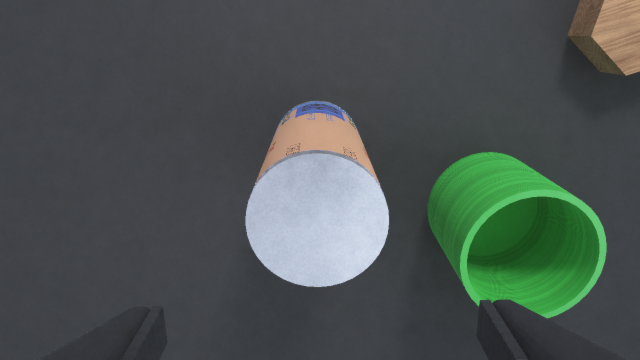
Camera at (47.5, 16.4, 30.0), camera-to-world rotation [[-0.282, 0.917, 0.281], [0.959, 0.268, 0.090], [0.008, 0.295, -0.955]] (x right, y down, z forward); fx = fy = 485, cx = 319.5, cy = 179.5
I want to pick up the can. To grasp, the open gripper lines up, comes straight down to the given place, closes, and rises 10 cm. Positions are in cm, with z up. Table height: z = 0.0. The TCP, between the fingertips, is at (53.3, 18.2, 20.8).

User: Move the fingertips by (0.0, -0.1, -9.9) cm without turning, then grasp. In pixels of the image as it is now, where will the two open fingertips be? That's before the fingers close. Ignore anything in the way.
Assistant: (234, 183) and (399, 180)

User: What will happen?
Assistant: It's held firmly, and lifts cleanly.

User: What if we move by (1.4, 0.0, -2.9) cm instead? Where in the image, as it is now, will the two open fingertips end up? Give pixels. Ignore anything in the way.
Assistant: (186, 306) and (426, 301)

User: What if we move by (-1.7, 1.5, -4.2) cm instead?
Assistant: (269, 205) and (499, 201)

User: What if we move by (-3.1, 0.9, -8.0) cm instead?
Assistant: (272, 129) and (460, 126)

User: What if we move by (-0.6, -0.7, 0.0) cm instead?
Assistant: (139, 290) and (458, 284)
